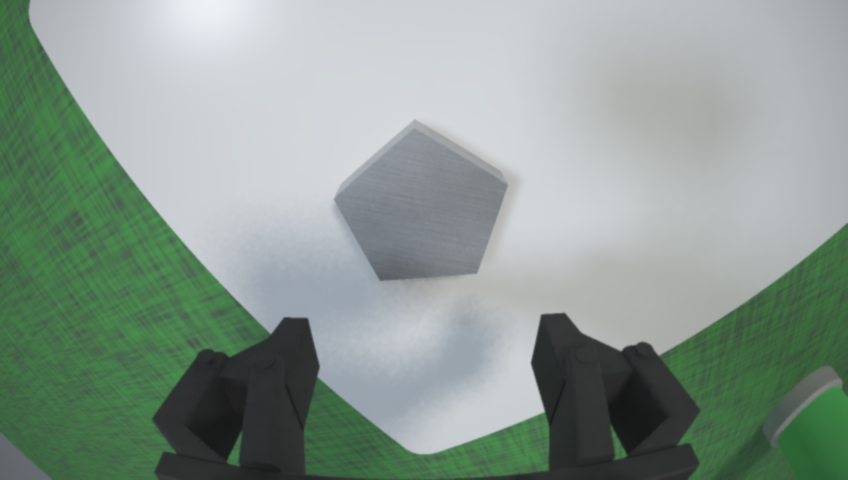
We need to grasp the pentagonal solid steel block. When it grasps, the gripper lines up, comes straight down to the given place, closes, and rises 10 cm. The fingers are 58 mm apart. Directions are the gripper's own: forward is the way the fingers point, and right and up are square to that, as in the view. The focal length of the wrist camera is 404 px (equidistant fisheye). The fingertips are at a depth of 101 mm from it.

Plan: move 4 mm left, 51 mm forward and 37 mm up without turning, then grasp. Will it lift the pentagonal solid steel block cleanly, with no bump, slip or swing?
No.

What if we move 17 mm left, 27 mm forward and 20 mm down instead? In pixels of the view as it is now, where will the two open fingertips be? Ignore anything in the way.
(292, 331) and (458, 332)

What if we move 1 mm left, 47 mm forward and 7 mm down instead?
(341, 267) and (500, 265)

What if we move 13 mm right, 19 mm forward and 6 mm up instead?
(367, 285) and (564, 281)

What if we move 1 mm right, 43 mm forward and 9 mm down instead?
(345, 279) and (506, 276)
